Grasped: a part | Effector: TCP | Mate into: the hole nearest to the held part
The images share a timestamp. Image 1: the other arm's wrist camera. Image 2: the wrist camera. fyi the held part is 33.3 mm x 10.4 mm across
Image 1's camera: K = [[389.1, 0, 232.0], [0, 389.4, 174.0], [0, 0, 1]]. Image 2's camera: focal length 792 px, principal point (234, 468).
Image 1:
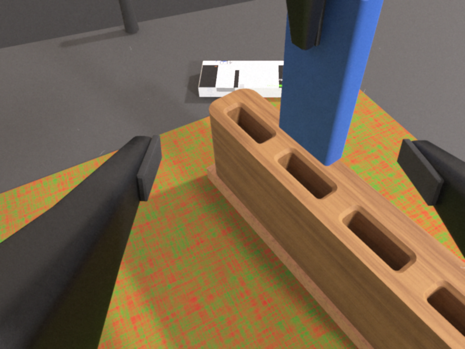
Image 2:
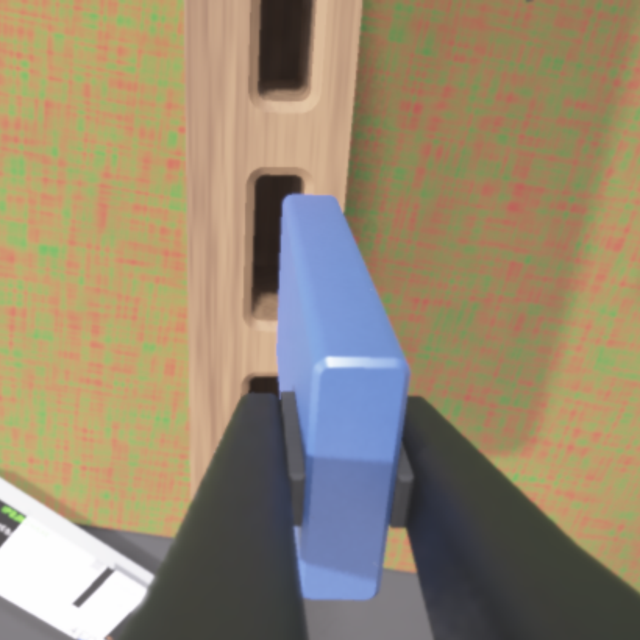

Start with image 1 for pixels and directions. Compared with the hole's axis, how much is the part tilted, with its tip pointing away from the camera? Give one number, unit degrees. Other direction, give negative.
0.0
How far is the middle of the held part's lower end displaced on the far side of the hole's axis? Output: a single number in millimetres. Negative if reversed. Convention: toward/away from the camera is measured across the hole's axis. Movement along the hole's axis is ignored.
-5.5
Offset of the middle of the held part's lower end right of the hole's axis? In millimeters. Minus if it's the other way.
-0.4
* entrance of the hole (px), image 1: (304, 172)
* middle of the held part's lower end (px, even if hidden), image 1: (308, 141)
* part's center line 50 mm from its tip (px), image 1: (324, 46)
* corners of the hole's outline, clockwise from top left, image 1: (275, 158), (291, 148), (335, 187), (319, 198)
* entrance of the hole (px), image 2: (277, 253)
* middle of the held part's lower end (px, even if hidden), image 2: (305, 281)
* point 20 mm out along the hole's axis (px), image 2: (280, 281)
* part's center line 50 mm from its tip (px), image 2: (329, 393)
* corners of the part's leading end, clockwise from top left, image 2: (286, 197), (334, 198), (322, 356), (279, 355)
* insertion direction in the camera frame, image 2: [0.01, -0.52, 0.85]
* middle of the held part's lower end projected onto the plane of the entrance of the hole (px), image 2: (297, 239)
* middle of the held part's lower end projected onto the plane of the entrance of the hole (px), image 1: (302, 180)
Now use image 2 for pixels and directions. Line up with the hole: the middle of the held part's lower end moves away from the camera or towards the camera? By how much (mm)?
away, 2.3 mm
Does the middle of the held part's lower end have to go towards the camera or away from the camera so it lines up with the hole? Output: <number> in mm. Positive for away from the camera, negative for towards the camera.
+2.3
